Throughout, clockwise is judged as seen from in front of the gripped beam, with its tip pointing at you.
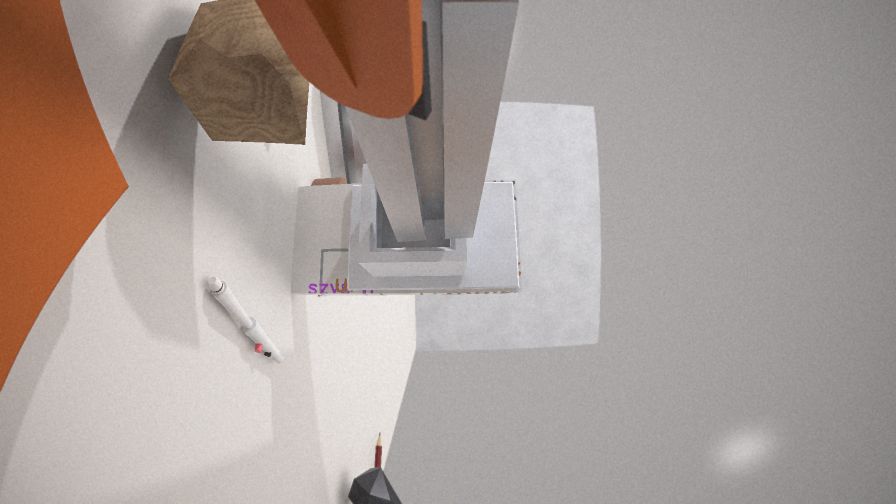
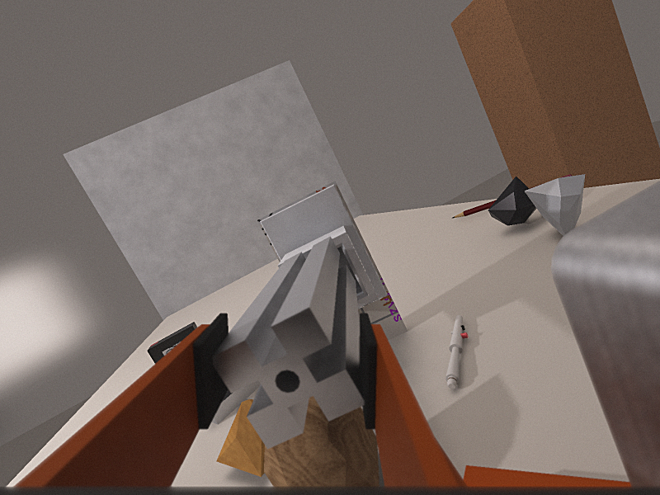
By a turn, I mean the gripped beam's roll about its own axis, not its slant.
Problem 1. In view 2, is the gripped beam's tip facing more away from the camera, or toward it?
away
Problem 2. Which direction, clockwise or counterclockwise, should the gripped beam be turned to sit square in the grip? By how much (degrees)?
counterclockwise, 28.9°
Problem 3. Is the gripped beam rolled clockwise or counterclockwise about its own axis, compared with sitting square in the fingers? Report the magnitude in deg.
clockwise, 28.9°
